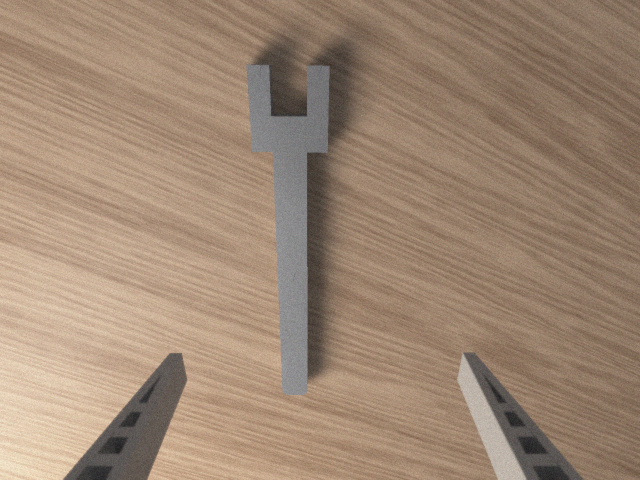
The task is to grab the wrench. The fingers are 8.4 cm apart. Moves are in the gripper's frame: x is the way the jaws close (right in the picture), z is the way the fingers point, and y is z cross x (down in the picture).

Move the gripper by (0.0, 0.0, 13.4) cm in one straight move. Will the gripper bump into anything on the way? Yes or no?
Yes

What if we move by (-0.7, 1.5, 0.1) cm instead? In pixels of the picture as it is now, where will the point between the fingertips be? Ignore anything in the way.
(301, 399)

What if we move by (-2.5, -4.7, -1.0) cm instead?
(210, 241)
